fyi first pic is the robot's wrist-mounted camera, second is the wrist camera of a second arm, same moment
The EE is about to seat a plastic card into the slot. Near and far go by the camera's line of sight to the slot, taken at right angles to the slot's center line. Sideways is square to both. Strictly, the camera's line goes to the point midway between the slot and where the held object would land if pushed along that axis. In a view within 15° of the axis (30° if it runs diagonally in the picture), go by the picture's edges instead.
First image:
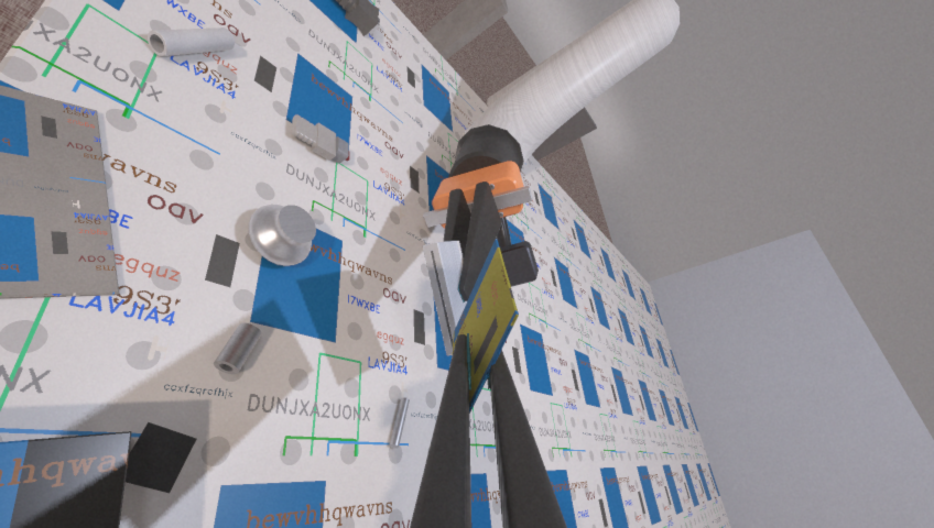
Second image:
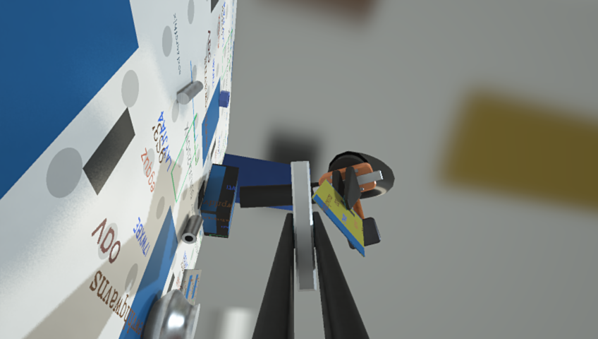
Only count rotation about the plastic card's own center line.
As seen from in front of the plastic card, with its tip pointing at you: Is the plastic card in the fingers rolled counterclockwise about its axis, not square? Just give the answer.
Yes

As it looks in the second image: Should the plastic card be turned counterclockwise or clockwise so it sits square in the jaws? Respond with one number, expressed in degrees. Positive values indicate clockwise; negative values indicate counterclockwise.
26
